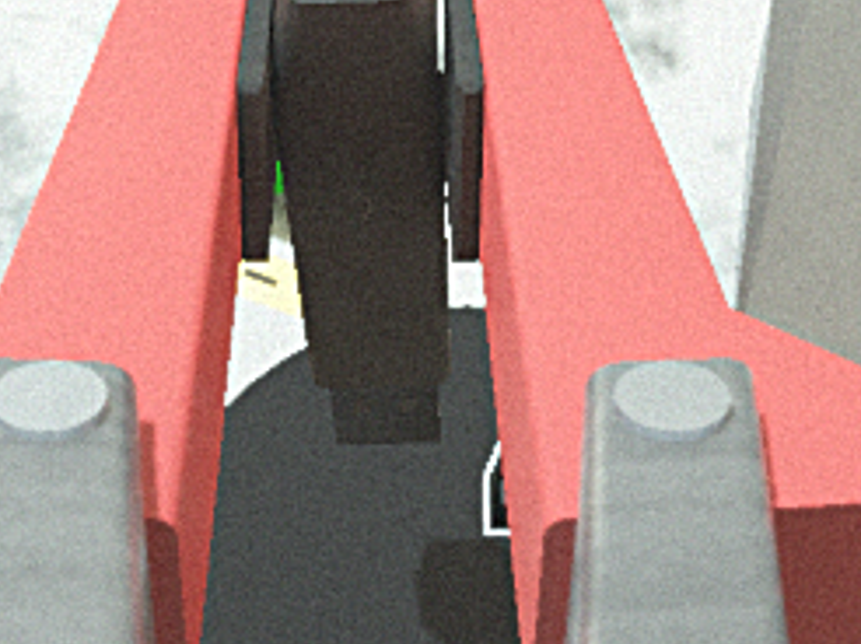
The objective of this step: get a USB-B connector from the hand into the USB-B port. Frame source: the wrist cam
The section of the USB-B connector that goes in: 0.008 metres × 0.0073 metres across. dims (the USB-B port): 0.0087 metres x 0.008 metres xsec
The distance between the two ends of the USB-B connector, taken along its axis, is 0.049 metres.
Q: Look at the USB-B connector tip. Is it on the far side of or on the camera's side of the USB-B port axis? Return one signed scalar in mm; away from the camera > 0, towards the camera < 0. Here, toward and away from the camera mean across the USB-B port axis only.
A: -2.5

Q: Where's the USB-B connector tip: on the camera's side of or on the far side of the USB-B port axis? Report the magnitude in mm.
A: Camera's side, 2.5 mm

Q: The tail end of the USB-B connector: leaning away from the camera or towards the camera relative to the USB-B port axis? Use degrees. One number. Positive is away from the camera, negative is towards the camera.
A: +5.5

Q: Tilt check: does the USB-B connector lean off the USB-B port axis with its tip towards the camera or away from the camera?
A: Towards

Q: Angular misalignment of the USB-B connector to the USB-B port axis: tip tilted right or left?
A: Right

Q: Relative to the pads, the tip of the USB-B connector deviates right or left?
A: Right

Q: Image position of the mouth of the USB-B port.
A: (538, 487)

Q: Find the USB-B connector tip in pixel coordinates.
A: (389, 406)

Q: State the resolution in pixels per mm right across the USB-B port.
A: 11.5

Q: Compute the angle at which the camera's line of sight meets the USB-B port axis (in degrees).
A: 24.8°

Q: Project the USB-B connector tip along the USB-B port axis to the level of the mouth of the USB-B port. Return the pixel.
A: (386, 496)

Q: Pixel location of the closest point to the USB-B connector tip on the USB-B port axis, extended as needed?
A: (557, 397)

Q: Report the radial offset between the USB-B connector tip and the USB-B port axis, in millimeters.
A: 13.2 mm
